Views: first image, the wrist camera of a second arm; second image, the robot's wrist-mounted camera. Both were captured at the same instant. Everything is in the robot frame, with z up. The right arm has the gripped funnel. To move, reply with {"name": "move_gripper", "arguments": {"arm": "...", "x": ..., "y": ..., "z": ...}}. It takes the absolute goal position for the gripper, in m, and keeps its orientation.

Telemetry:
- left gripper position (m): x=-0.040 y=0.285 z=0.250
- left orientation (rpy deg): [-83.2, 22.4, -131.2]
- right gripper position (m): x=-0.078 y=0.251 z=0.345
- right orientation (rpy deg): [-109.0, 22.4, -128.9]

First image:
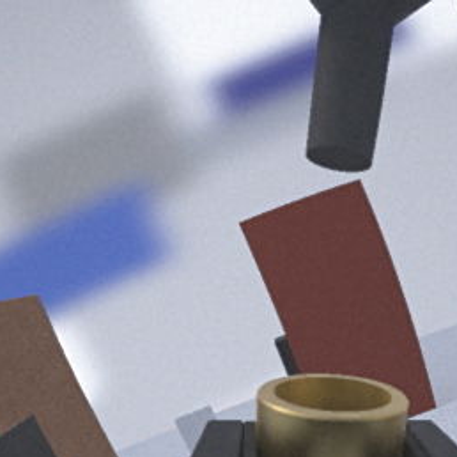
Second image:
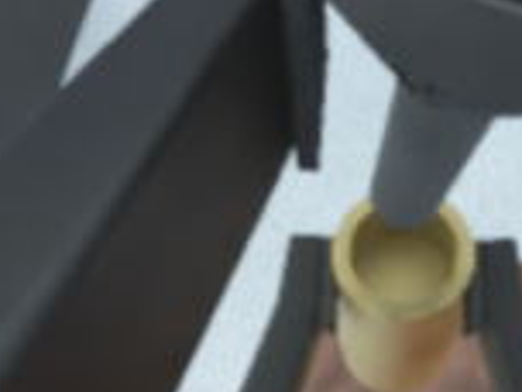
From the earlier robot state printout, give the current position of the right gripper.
x=-0.078 y=0.251 z=0.345

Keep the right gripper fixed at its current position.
{"name": "move_gripper", "arguments": {"arm": "right", "x": -0.078, "y": 0.251, "z": 0.345}}
